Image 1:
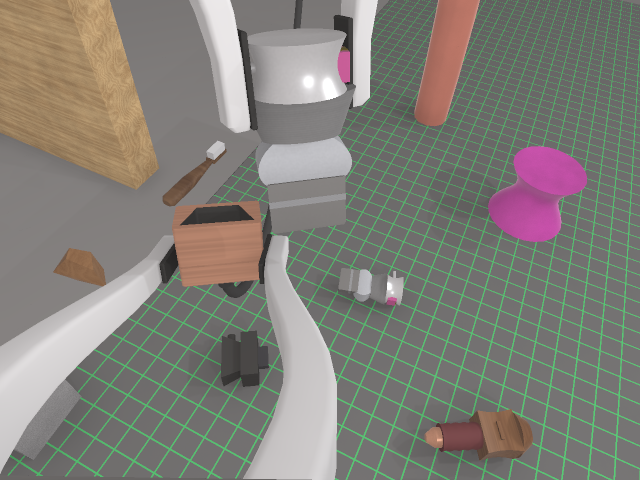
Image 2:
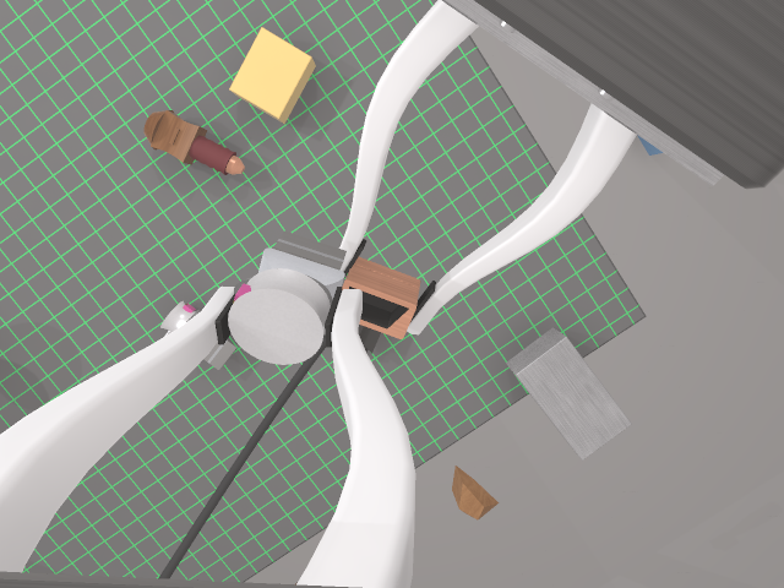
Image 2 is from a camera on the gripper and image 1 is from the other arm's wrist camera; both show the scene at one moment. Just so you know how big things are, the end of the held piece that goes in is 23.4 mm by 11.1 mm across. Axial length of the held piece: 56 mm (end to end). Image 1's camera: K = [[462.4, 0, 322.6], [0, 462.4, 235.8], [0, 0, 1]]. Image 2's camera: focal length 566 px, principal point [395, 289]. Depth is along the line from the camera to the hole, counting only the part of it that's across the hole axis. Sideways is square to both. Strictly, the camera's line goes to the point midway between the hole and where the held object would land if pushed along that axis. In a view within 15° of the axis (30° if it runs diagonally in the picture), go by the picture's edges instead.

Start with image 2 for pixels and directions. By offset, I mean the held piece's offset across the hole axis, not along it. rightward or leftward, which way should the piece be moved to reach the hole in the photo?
rightward

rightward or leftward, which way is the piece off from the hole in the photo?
leftward

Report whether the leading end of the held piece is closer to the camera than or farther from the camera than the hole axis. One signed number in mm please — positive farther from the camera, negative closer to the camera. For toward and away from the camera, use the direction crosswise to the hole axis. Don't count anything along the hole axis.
-13

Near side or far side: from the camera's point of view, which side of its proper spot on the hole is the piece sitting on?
Near side

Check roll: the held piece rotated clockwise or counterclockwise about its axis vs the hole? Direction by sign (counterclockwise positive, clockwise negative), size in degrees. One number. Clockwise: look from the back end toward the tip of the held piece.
+1.3

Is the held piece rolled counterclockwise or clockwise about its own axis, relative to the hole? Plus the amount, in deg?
Counterclockwise, 1.3 degrees

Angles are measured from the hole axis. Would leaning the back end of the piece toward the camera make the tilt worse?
Yes

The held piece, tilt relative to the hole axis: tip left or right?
Left
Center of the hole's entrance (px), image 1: [217, 214]
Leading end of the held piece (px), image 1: [306, 220]
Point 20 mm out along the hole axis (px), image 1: [211, 159]
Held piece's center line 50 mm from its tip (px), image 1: [296, 59]
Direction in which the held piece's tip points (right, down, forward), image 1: [0.03, 0.84, 0.55]
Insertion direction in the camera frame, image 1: [-0.01, 0.86, 0.52]
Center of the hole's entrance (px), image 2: [374, 310]
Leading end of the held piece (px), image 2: [312, 253]
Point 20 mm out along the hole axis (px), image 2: [366, 336]
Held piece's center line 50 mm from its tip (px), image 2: [280, 318]
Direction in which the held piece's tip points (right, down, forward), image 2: [0.05, -0.43, 0.90]
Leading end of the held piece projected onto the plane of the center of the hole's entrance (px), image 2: [314, 250]
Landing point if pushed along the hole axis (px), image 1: [306, 228]
